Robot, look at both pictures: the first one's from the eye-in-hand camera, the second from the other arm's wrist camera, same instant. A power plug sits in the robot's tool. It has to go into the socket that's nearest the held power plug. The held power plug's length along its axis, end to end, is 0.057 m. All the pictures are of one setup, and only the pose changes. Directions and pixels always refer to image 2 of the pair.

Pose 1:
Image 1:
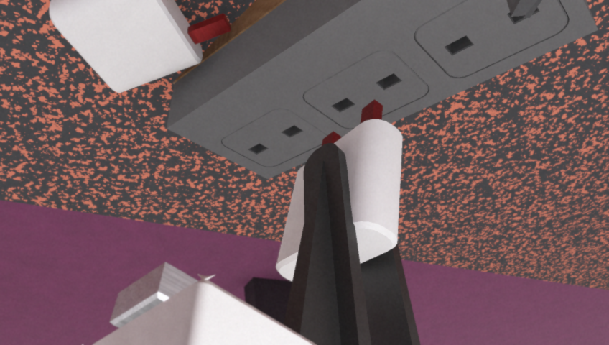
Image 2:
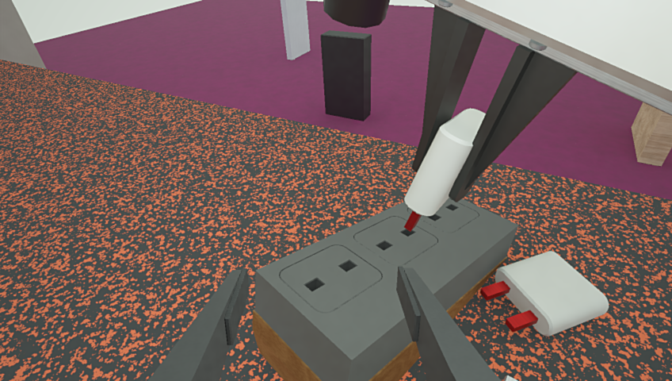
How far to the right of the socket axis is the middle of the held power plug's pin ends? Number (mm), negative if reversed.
8.7

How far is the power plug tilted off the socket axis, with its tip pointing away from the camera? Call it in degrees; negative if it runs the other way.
7

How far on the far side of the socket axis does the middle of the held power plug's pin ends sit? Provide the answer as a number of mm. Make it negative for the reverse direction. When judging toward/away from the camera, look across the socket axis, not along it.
-4.5

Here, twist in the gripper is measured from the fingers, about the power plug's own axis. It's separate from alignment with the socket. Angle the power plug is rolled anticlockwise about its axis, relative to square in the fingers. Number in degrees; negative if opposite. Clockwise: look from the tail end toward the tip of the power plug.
12

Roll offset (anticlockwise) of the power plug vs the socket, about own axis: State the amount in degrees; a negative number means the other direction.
12
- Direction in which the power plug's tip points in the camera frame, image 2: [-0.27, 0.76, 0.59]

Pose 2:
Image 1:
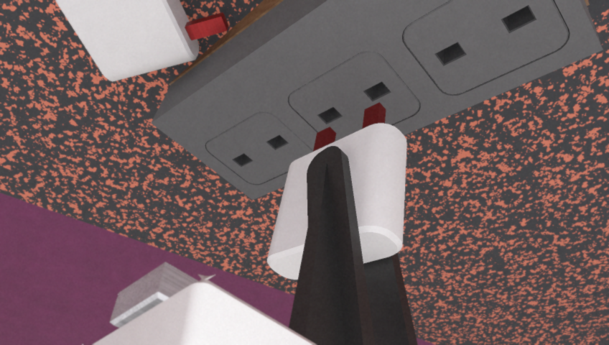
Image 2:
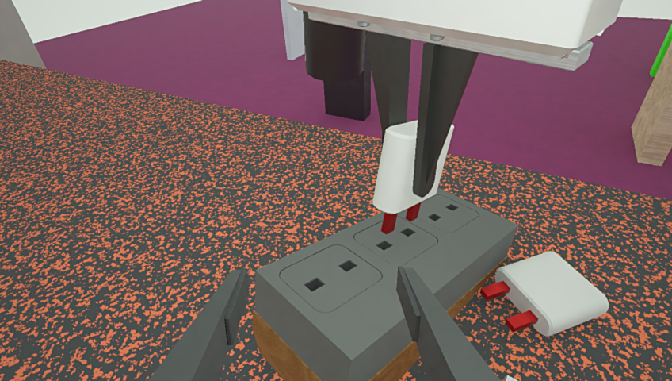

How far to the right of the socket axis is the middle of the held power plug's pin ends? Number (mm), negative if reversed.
0.0

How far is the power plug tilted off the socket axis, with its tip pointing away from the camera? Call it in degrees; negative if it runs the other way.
0

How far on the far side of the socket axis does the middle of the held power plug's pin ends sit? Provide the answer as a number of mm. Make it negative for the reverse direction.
0.0

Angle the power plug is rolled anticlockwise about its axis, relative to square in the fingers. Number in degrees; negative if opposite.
0

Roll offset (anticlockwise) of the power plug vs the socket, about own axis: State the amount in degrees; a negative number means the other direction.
0
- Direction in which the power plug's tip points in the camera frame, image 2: [-0.11, 0.88, 0.46]

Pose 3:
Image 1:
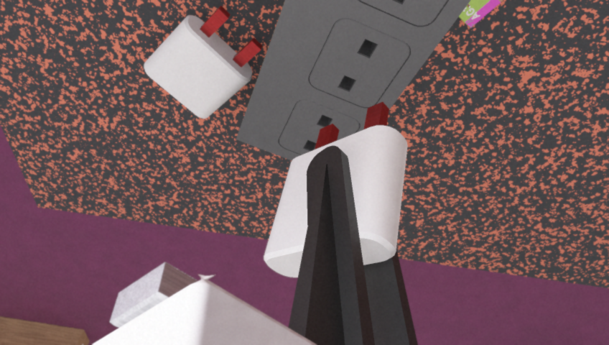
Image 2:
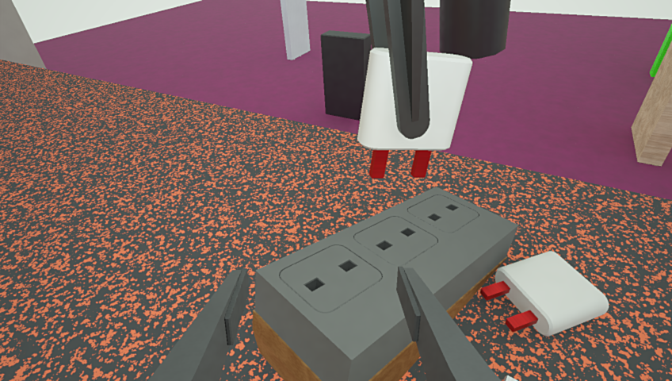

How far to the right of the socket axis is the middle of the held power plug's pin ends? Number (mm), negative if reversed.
-6.4

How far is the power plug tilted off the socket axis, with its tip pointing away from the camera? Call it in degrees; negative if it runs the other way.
0

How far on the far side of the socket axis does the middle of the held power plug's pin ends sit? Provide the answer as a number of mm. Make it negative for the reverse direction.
-11.6

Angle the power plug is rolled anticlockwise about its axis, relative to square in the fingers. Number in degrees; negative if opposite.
0

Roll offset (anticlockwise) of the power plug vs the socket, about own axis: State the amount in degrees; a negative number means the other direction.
-29
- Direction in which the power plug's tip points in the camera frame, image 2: [-0.11, 0.88, 0.46]

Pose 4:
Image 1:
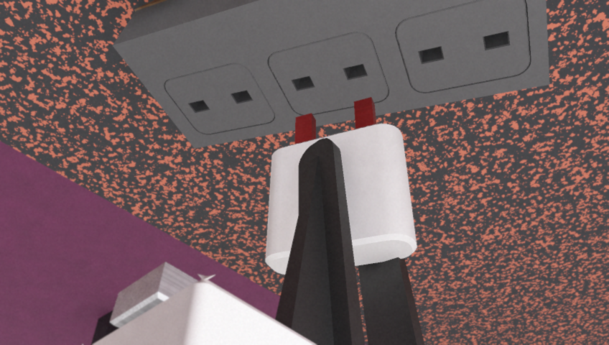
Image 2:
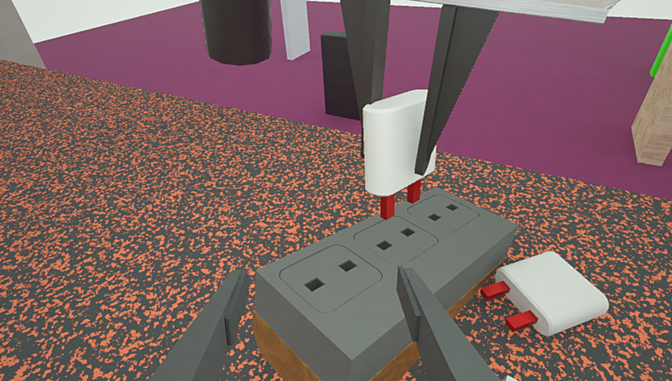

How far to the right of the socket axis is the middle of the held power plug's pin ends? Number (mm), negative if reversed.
-1.1

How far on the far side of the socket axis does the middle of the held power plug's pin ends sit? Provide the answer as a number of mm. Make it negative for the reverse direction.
-6.6

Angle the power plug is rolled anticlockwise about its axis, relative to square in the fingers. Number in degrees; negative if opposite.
-19

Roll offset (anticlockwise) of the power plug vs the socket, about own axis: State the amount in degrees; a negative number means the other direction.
0
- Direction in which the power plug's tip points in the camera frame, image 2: [0.06, 0.90, 0.44]

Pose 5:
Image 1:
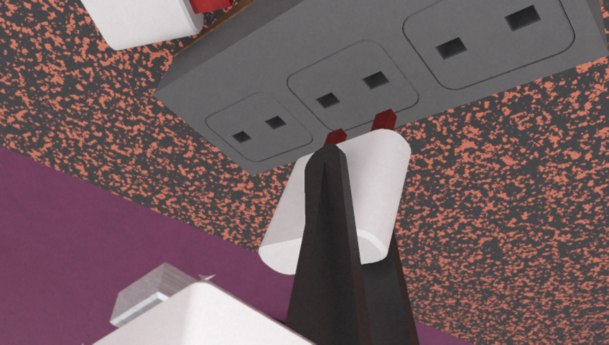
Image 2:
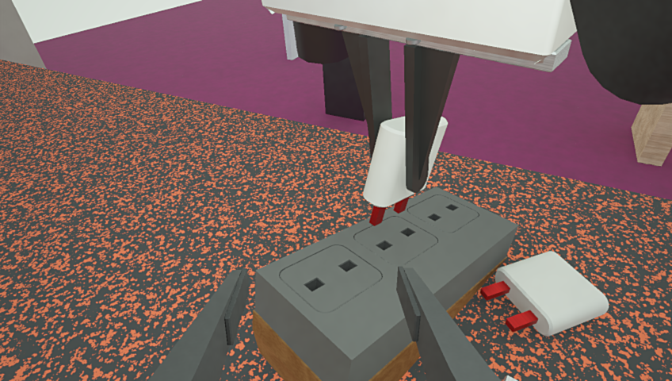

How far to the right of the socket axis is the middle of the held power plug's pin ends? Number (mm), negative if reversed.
-7.4

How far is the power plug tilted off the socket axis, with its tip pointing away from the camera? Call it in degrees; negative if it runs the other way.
3

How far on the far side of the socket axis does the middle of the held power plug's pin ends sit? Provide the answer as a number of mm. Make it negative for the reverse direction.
2.4

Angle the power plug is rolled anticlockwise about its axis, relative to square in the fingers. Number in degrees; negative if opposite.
0

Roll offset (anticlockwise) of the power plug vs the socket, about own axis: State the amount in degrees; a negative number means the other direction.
1
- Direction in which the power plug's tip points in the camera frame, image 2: [-0.18, 0.84, 0.51]
